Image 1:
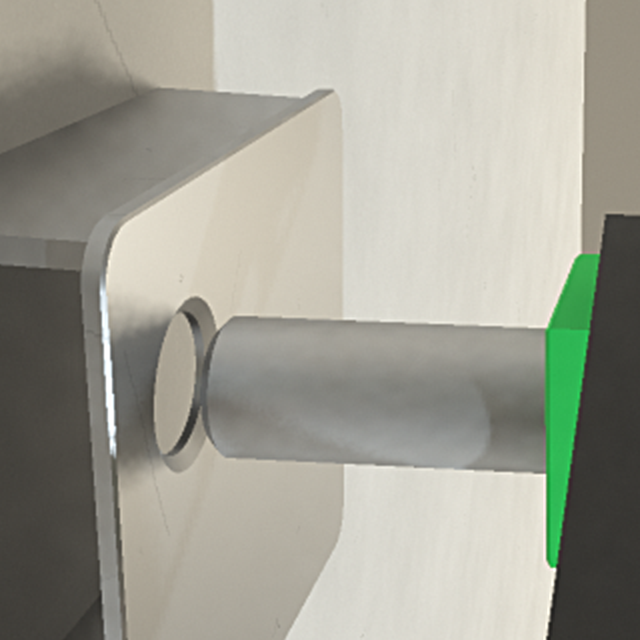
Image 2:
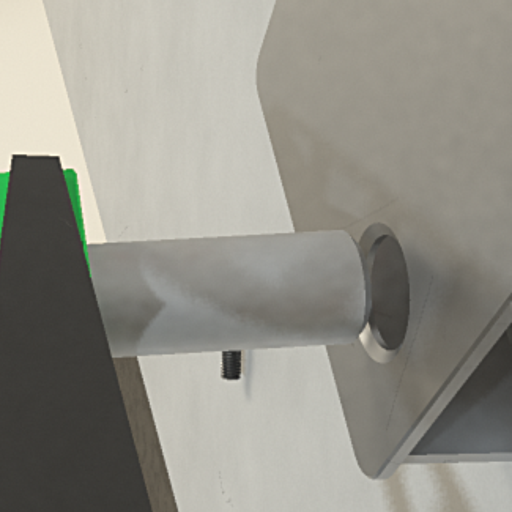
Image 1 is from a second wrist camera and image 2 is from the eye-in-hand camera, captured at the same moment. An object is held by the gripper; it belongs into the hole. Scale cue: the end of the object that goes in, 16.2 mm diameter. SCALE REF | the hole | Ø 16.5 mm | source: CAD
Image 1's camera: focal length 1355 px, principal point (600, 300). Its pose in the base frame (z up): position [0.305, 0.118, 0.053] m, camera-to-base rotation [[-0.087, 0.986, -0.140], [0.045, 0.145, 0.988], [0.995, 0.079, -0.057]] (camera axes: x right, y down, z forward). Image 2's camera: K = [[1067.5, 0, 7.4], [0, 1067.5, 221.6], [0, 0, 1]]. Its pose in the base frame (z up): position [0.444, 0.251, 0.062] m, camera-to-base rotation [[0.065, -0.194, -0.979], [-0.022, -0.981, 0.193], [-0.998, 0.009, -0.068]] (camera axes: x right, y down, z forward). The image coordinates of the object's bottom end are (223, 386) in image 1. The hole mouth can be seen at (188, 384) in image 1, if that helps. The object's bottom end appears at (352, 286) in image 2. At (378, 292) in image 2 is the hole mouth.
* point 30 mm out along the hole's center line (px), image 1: (451, 406)
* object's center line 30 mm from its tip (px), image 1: (483, 398)
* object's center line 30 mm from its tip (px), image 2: (143, 298)
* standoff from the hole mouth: 3.6 mm
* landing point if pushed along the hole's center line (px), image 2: (377, 285)
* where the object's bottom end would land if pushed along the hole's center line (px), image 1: (192, 383)
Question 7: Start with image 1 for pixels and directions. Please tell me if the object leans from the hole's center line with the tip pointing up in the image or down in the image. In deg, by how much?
down, 2°
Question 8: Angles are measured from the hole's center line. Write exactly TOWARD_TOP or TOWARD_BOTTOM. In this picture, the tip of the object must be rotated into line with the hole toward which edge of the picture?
TOWARD_TOP
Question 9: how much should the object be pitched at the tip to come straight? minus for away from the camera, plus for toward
+2°
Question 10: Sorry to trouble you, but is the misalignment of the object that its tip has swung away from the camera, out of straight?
Yes
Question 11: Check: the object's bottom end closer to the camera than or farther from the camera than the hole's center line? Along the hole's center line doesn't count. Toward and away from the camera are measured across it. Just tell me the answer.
farther
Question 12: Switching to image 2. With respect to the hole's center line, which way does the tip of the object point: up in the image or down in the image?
up
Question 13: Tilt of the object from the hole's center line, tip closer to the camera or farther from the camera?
closer
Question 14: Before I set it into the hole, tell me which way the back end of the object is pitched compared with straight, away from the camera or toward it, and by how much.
Away from the camera by 2°
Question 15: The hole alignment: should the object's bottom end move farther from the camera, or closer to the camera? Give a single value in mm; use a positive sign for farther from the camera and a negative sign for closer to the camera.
-0.3
